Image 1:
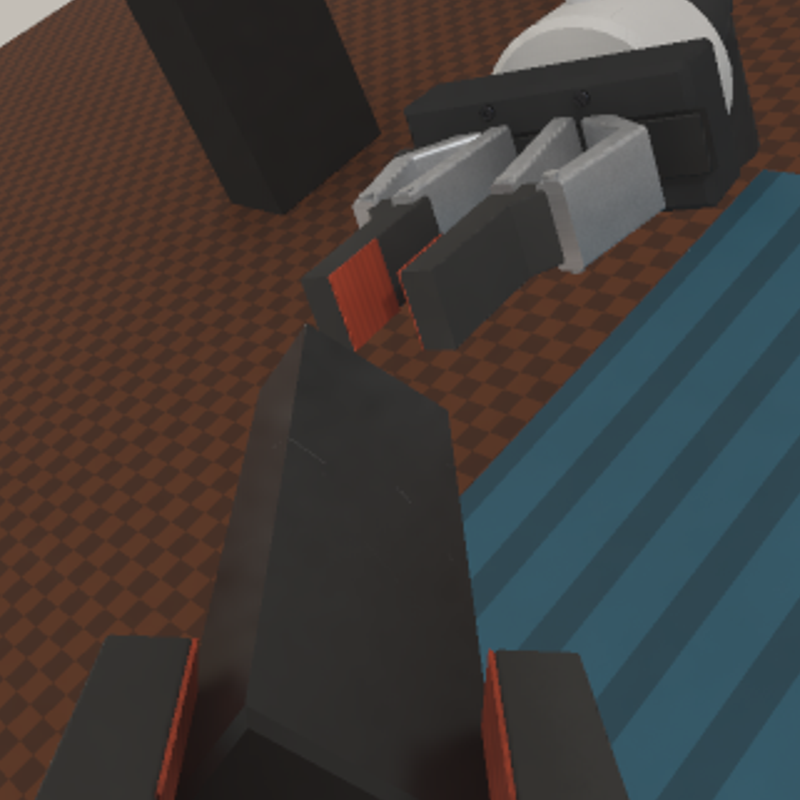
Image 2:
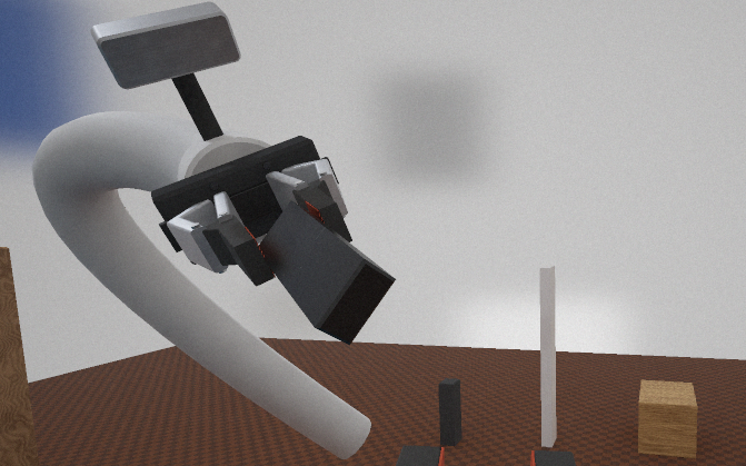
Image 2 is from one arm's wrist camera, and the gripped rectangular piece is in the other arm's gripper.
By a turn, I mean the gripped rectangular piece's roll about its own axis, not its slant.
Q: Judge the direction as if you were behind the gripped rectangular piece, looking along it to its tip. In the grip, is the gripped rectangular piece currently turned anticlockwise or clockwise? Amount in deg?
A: Clockwise, 31 degrees
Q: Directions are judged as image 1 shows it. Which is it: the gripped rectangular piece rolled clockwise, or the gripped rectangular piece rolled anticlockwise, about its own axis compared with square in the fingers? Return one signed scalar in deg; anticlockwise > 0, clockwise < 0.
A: -31
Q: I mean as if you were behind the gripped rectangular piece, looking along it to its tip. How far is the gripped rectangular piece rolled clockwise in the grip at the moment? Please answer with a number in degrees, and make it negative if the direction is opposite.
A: 31
